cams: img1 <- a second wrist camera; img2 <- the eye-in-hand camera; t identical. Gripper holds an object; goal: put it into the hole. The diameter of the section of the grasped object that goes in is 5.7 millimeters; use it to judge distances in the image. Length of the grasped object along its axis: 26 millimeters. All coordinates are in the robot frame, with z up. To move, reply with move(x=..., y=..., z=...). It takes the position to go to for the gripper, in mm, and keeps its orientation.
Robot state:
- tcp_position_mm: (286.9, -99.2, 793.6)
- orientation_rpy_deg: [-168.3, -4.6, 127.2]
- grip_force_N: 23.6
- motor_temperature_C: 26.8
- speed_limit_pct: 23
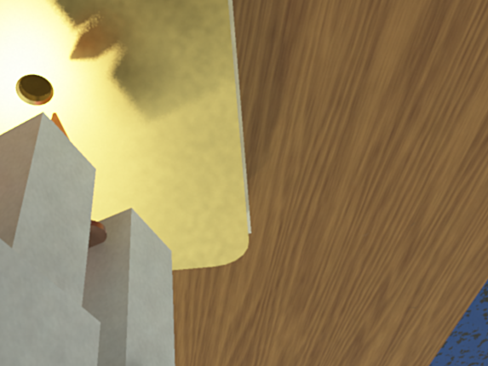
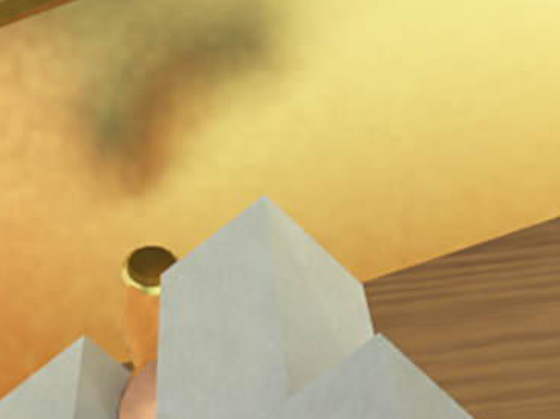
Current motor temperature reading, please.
26.8 C
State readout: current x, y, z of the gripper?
(286.9, -99.2, 793.6)
